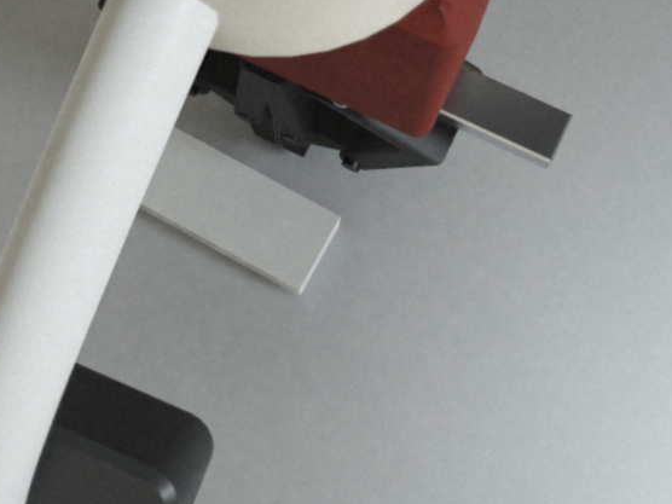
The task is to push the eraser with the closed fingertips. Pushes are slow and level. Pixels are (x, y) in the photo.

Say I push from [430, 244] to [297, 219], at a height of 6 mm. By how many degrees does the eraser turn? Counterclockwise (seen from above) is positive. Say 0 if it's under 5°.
0
